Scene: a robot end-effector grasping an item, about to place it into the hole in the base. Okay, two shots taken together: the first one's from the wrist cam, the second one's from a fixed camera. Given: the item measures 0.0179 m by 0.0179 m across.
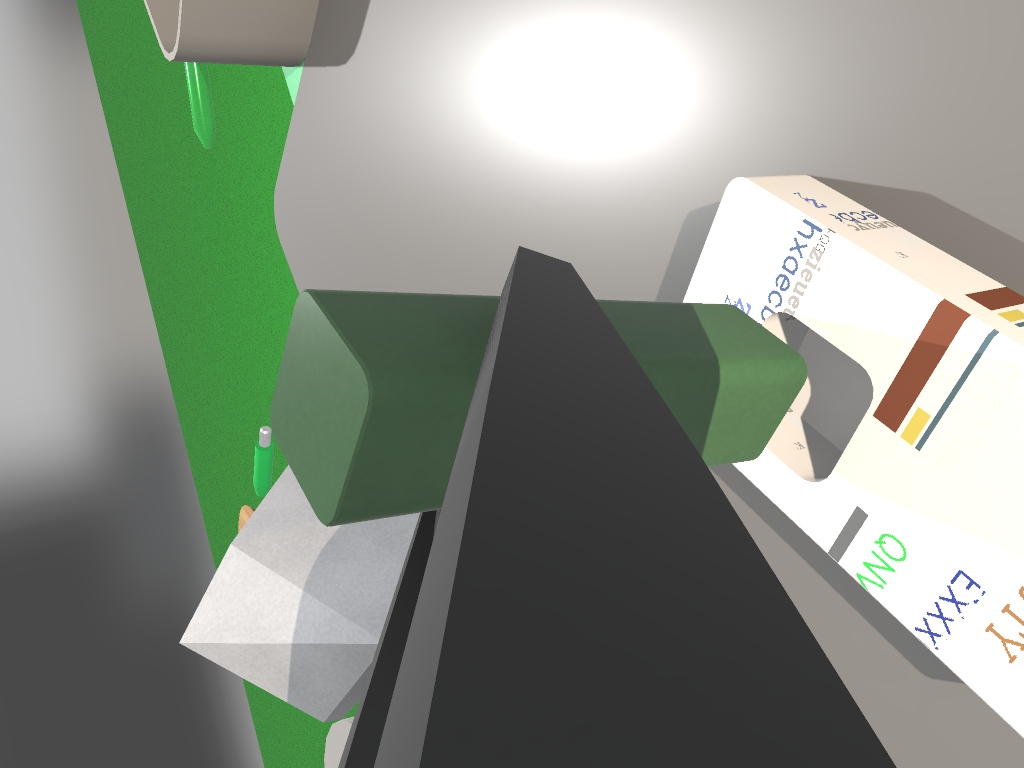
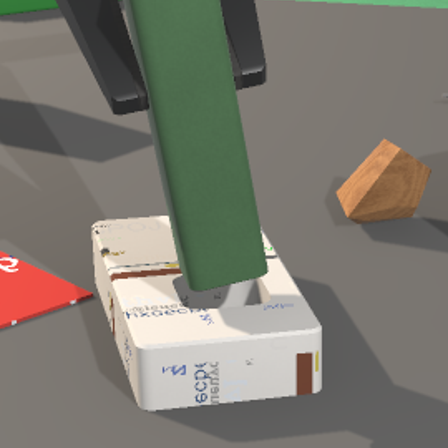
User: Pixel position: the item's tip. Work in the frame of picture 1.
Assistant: x=738, y=381
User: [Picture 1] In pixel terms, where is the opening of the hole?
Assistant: x=795, y=397
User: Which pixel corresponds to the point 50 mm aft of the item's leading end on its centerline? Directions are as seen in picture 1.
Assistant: x=447, y=398
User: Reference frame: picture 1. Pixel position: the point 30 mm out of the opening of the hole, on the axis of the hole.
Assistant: x=639, y=437
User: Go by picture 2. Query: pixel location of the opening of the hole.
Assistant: x=221, y=289
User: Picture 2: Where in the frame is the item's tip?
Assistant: x=223, y=269
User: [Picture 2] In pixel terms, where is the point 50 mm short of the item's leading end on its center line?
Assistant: x=180, y=48
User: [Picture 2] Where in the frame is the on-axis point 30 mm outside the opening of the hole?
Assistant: x=218, y=161
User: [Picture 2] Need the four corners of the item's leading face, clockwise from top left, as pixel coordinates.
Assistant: x=177, y=263, x=254, y=246, x=271, y=275, x=191, y=294
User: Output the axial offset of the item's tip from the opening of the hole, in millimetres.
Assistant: 7.0 mm
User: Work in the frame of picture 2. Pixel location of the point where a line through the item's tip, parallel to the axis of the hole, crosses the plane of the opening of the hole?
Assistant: x=224, y=298
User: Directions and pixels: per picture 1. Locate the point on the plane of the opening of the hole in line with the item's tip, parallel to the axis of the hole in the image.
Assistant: x=770, y=374
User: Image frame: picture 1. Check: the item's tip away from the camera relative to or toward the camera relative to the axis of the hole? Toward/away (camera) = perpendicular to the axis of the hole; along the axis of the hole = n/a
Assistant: away
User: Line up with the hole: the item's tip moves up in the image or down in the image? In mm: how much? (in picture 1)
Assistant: down, 4.1 mm
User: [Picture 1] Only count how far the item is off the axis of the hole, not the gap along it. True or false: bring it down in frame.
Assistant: True
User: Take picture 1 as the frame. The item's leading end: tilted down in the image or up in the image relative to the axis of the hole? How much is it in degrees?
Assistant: down, 6°
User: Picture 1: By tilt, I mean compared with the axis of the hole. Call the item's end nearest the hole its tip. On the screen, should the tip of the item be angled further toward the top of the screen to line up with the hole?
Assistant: Yes
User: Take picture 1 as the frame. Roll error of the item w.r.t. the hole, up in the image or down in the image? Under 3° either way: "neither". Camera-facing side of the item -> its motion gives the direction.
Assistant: neither
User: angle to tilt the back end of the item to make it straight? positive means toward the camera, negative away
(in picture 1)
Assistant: -7°
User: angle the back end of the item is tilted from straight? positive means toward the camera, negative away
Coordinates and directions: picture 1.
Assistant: +7°
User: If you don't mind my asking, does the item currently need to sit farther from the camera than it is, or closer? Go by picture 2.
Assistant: farther
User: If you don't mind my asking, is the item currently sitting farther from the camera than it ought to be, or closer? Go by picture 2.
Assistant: closer
